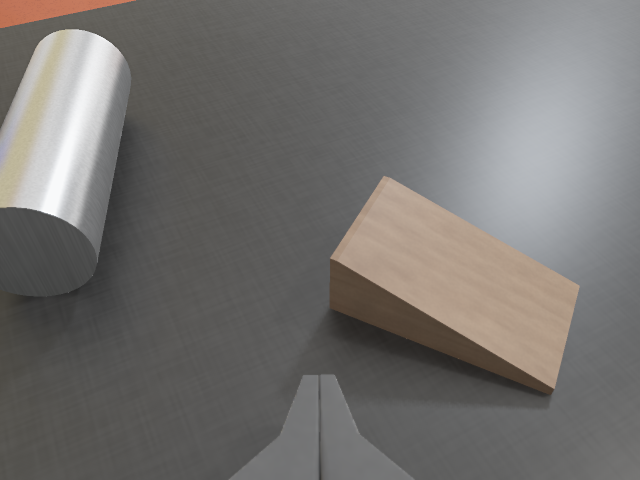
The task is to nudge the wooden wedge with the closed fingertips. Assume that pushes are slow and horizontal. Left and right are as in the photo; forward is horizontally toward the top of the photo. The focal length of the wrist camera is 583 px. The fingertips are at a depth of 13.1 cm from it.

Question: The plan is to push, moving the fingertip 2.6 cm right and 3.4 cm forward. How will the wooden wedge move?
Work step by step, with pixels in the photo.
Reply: The push goes from [319, 407] to [416, 289].
In the photo, it goes mostly up.
The center of mass is at [431, 274]. Projected to the push's height, it's at [433, 267].
The push's line passes through the center of mass.
Pushing up, through the center of mass, slides it with almost no turn.
Answer: It slides along with almost no turn.

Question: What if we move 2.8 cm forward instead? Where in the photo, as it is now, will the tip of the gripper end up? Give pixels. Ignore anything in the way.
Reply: [319, 308]

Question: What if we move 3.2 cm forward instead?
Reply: [319, 295]

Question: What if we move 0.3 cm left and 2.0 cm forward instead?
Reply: [309, 333]

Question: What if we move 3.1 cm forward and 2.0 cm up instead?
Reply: [319, 248]

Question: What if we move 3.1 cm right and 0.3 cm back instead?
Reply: [458, 420]
